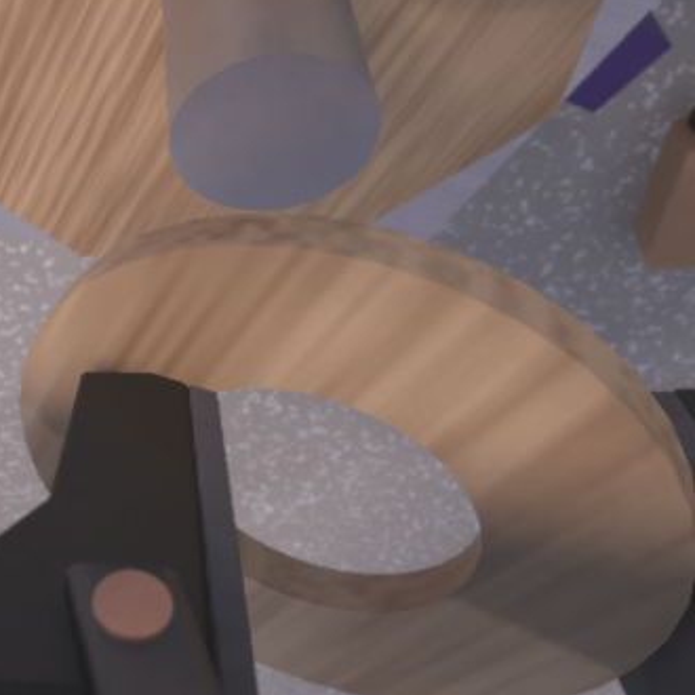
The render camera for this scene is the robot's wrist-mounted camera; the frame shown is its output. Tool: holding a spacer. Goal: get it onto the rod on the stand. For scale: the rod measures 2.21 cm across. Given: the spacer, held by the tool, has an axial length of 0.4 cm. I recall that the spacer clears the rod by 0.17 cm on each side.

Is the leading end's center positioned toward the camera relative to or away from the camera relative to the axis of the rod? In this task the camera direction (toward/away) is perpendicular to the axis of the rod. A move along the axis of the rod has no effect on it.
away
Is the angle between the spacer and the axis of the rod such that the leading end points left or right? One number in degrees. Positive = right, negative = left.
20
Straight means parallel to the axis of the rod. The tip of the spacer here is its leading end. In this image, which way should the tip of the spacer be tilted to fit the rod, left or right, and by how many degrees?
Left, 20 degrees
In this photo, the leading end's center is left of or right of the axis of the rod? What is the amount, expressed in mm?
left, 0.5 mm
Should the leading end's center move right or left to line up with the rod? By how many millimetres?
right, 0.5 mm
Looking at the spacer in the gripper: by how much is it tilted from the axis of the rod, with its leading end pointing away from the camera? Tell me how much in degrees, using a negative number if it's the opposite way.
14
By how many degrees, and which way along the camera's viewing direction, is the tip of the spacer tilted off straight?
14° away from the camera
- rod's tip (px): [272, 138]
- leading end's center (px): [318, 470]
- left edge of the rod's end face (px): [170, 157]
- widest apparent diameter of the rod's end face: 214 px
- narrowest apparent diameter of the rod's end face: 154 px
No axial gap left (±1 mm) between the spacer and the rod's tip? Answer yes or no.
no
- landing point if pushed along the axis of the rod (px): [270, 150]
